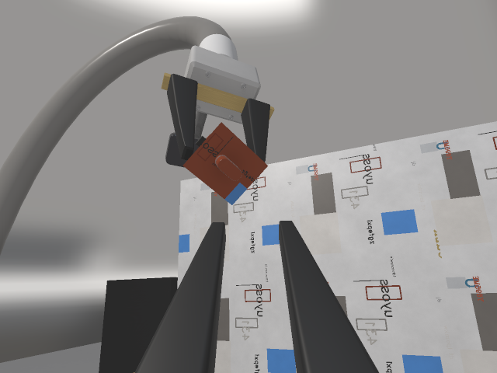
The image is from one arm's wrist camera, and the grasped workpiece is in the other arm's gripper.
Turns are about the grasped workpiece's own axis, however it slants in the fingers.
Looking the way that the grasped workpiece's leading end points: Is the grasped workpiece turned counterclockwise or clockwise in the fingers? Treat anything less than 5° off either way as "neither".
Counterclockwise
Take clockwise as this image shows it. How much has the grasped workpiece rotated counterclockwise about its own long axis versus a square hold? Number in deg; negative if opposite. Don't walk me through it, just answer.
-27
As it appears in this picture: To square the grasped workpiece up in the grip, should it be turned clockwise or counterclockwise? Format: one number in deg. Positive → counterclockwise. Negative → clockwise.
27
